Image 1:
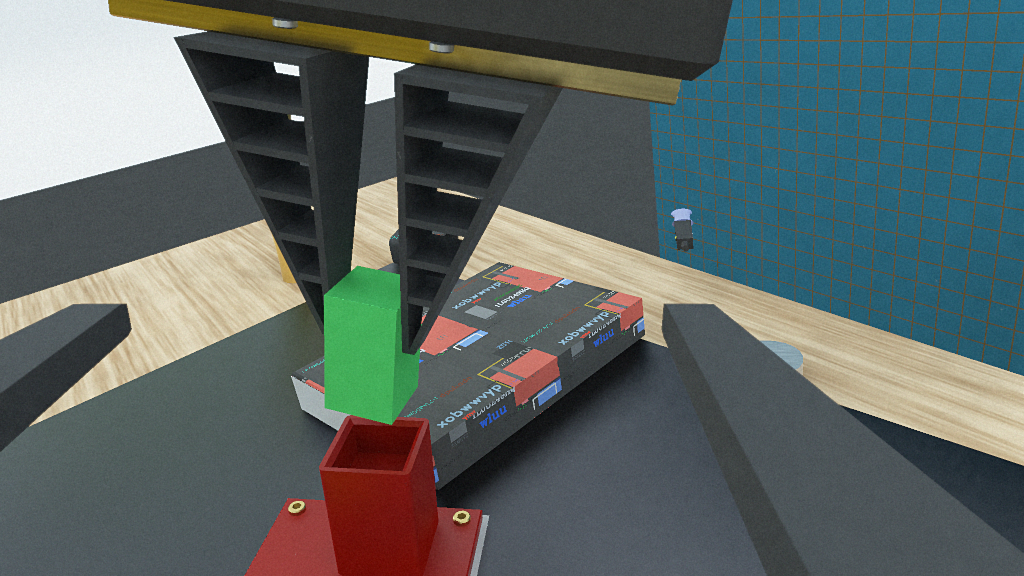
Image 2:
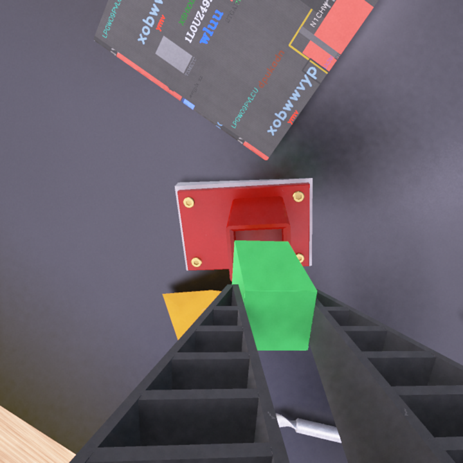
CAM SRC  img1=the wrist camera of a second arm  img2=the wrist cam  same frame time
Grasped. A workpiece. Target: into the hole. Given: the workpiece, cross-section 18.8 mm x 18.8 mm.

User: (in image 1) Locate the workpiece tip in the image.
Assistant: [372, 397]

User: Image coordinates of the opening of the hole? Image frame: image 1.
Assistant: [376, 443]

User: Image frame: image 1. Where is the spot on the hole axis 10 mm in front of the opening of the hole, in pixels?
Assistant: [372, 413]

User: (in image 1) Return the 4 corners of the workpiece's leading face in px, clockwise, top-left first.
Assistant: [355, 371], [417, 386], [391, 425], [324, 408]

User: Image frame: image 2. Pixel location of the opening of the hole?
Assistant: [259, 254]

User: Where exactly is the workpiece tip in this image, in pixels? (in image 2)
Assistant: [259, 265]

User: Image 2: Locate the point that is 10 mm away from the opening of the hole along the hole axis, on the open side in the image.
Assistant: [259, 265]

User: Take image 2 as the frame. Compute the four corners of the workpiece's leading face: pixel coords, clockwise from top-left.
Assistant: [234, 240], [288, 241], [282, 288], [231, 288]

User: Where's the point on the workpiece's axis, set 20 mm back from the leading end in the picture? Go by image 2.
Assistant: [268, 294]

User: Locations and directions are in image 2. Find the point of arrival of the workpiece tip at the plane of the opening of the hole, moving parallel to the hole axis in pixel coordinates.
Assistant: [259, 249]

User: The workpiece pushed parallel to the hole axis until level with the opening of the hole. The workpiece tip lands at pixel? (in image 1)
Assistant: [378, 438]

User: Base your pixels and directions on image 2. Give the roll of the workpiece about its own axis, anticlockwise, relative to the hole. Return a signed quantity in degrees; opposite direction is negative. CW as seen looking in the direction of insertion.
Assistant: -7

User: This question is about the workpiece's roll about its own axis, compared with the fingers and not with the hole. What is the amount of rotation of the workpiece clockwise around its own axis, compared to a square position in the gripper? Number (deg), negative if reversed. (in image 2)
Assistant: 0

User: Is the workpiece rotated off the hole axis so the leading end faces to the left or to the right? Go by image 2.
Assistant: Left

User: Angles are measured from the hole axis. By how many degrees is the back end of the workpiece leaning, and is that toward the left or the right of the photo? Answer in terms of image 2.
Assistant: 8°, toward the right.

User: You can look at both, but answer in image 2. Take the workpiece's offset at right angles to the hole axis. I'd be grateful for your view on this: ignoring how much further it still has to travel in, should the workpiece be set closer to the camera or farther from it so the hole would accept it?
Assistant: farther

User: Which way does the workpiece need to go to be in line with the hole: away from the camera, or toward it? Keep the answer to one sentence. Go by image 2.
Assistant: It needs to go away from the camera.

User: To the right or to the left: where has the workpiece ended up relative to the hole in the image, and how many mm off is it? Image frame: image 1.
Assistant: To the right, 0.7 mm

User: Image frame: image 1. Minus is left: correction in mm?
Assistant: -0.7 mm
